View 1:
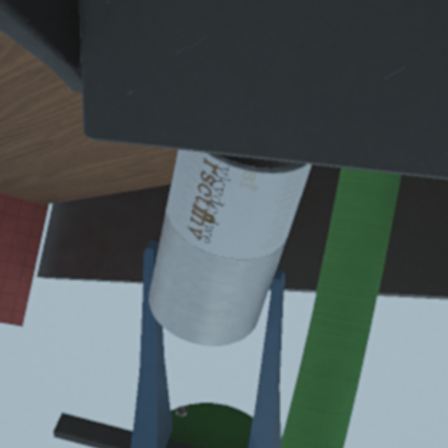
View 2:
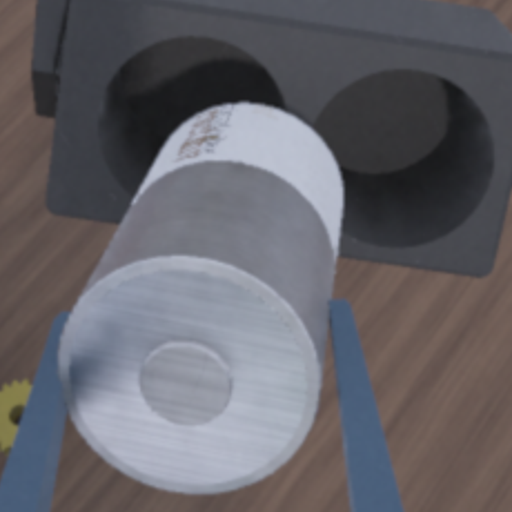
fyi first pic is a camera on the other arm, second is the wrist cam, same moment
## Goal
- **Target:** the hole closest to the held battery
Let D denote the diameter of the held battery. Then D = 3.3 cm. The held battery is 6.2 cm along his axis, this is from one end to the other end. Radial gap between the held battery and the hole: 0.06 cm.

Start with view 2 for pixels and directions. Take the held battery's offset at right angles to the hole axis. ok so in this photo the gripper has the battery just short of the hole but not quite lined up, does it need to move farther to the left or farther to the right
farther to the left

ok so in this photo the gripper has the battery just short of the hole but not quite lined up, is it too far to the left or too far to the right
too far to the right

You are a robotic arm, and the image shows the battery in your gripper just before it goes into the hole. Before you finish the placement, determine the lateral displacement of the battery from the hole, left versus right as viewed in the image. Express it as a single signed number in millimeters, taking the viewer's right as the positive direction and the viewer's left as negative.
+10.1 mm

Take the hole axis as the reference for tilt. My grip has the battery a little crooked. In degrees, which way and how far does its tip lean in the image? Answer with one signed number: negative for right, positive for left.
-7°

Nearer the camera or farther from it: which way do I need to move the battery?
Nearer the camera.

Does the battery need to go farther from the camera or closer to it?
Closer to the camera, by 7.9 mm.

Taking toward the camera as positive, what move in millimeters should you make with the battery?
7.9 mm
